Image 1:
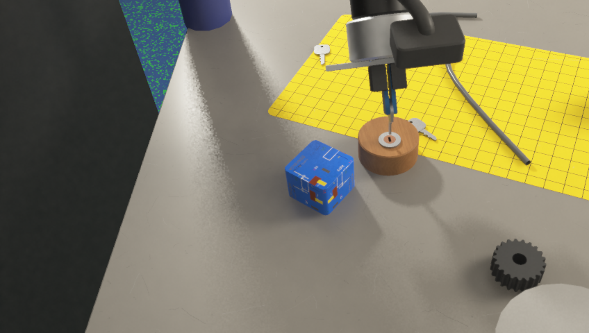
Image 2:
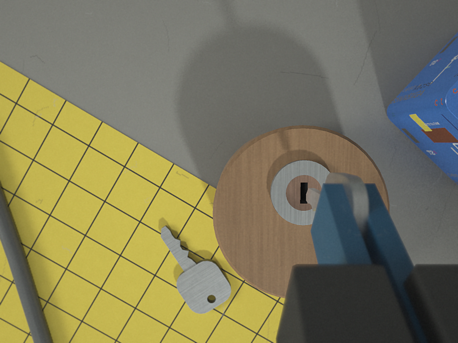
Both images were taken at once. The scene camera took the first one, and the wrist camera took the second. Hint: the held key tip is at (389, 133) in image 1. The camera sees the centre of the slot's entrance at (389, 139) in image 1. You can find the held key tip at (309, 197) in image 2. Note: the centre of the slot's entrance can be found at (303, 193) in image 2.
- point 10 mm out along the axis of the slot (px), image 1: (389, 132)
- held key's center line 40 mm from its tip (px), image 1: (390, 105)
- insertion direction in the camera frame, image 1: [0.10, 0.69, 0.72]
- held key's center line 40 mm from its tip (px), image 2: (353, 226)
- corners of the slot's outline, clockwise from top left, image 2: (300, 182), (307, 182), (307, 203), (300, 203)
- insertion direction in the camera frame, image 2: [0.00, -0.08, 1.00]
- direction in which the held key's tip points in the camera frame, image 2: [0.00, -0.08, 1.00]
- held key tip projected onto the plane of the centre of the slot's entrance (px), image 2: (303, 193)
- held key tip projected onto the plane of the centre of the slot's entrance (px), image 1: (389, 139)
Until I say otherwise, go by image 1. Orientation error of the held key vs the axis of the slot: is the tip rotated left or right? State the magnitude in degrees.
0°
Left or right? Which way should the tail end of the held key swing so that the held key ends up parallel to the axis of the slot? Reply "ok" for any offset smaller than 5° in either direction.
ok
